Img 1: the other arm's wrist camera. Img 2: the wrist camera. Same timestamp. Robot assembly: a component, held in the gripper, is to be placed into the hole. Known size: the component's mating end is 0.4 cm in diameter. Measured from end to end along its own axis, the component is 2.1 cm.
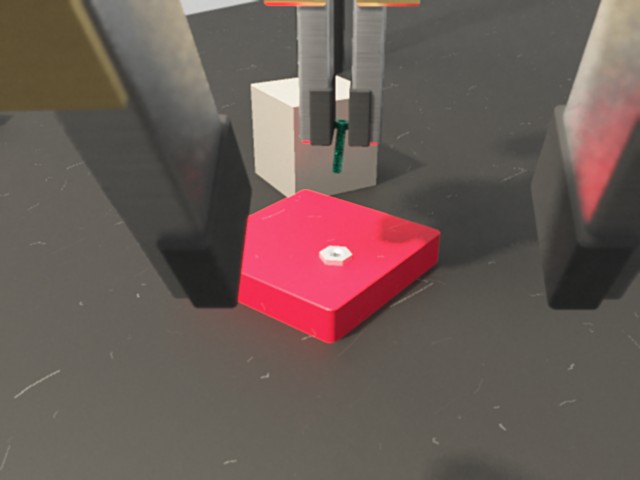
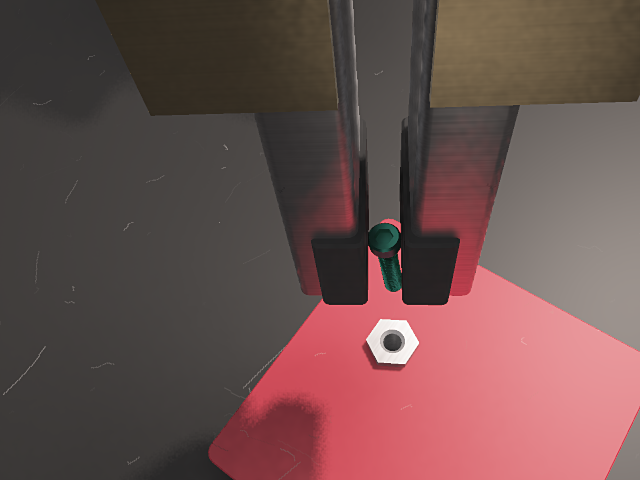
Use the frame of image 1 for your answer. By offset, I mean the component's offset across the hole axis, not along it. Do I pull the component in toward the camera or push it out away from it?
Pull it in toward the camera, 1 mm.
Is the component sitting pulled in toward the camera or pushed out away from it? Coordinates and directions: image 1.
Pushed out away from the camera, 1 mm.
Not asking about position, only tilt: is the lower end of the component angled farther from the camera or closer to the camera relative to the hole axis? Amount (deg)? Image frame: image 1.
1° closer
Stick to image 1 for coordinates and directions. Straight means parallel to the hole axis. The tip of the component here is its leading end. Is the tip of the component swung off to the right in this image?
No.
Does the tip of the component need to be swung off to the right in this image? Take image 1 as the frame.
Yes.
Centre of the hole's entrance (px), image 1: (335, 253)
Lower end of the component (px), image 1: (336, 172)
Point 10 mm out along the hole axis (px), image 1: (336, 232)
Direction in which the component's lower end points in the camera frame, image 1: [-0.09, 0.89, 0.44]
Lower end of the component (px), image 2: (393, 284)
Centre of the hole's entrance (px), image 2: (392, 341)
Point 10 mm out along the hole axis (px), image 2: (392, 326)
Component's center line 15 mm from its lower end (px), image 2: (387, 251)
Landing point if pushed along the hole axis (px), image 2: (392, 345)
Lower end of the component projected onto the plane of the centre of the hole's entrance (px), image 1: (336, 252)
